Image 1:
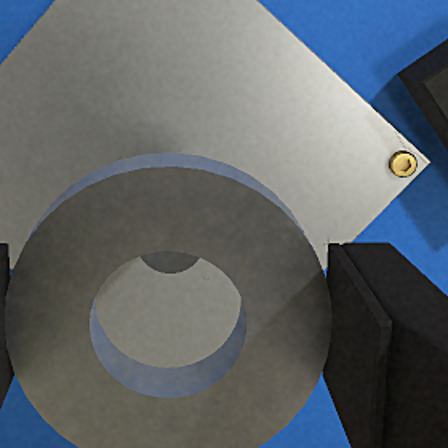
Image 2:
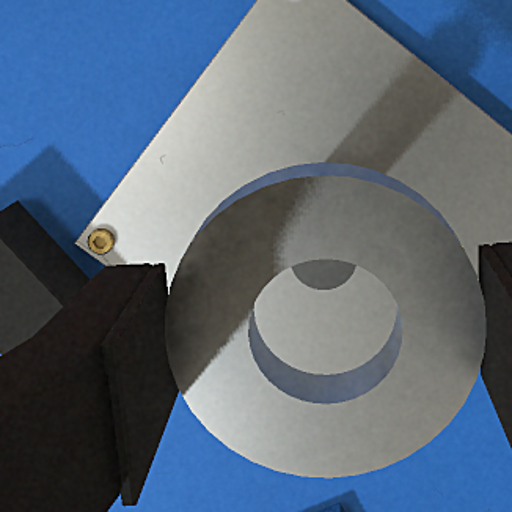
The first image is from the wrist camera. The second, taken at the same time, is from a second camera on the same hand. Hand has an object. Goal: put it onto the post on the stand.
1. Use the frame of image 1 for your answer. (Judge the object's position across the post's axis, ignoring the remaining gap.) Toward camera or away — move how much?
0.9 mm toward the camera.
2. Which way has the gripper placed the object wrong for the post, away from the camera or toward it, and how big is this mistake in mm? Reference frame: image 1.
Away from the camera, 0.9 mm.
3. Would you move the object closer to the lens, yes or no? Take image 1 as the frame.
Yes
